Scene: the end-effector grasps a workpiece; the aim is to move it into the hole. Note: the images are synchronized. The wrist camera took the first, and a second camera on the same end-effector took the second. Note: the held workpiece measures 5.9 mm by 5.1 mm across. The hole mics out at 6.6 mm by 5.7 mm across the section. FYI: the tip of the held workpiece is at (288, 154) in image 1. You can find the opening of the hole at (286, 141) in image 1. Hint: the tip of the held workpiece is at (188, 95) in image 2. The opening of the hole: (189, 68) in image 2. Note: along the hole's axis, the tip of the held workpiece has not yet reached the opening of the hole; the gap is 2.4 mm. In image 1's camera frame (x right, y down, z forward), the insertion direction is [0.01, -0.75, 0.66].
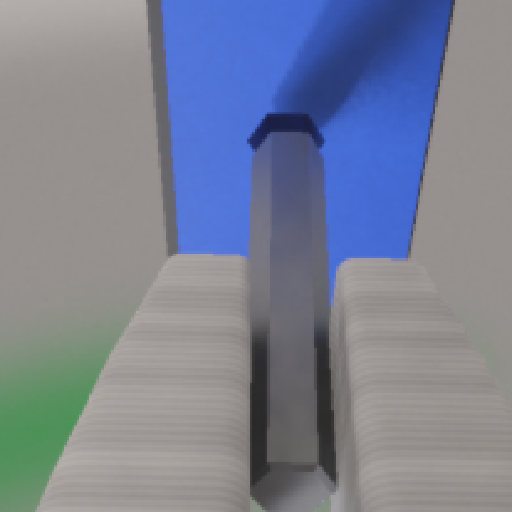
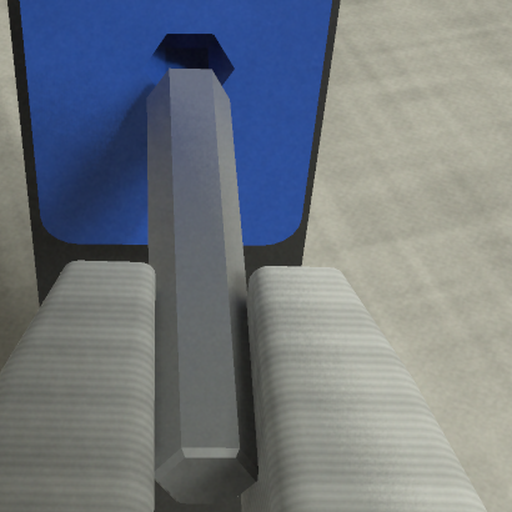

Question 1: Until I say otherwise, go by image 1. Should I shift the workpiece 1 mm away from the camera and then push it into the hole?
Not yet. Swing the workpiece's rear end 2° away from the camera, pivoting on its tip. Then make that move, and slide it straight in.
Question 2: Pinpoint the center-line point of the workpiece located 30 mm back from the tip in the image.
(289, 461)
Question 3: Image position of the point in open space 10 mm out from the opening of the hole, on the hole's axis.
(288, 224)
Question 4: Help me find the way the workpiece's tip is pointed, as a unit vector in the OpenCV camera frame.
[0.02, -0.73, 0.68]
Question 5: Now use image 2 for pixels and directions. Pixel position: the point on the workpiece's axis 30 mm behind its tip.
(205, 445)
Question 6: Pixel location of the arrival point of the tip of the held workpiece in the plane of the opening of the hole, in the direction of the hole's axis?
(187, 75)
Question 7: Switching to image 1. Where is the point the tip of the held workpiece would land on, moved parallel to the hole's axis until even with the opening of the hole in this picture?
(287, 135)
